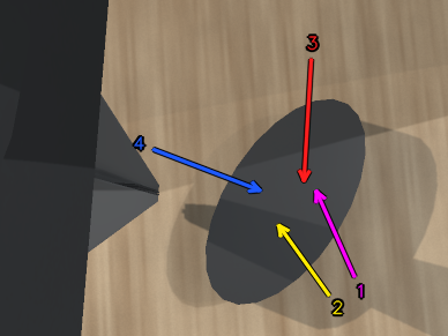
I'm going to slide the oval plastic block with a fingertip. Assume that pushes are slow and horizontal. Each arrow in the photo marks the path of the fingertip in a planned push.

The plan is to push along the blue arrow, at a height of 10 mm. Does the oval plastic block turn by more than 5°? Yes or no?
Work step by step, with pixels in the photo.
The push goes from (153, 149) to (259, 190).
In the photo, it goes mostly right.
The center of mass is at (283, 200).
The push's line passes through the center of mass.
Pushing right, through the center of mass, slides it with almost no turn.
Answer: No
